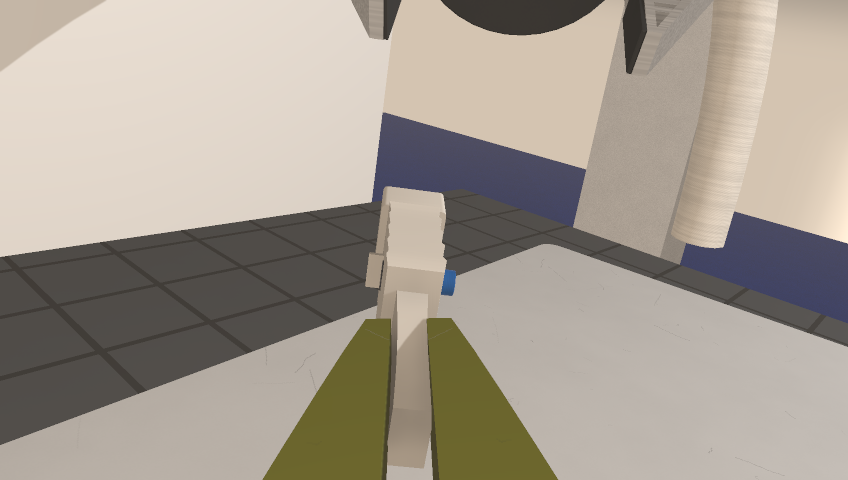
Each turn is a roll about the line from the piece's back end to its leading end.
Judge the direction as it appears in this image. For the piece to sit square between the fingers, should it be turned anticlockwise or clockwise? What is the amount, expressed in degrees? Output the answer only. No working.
anticlockwise, 8 deg
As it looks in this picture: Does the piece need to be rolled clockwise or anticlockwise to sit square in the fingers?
anticlockwise
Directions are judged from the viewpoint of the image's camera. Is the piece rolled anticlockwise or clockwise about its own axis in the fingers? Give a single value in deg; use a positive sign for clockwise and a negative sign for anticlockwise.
8
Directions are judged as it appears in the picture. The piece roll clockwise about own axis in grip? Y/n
yes
